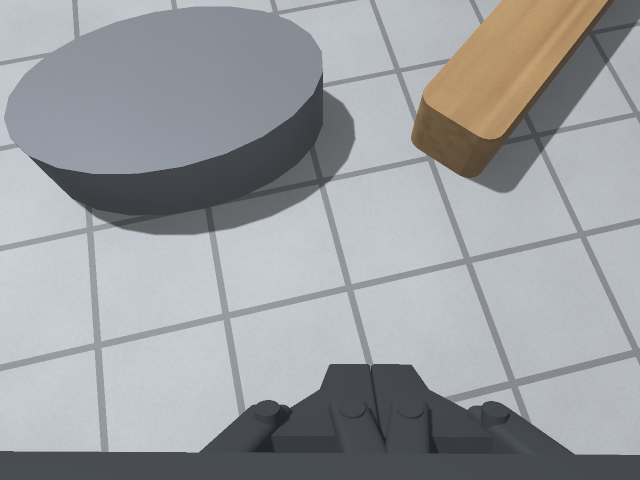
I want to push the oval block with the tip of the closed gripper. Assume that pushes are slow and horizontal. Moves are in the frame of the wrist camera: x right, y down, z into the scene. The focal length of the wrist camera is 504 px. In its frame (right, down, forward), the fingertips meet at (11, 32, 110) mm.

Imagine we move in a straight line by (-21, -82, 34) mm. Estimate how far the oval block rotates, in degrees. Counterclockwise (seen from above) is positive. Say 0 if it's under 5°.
35

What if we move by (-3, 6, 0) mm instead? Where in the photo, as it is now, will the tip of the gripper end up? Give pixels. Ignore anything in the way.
(358, 413)

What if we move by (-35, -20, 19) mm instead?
(226, 286)
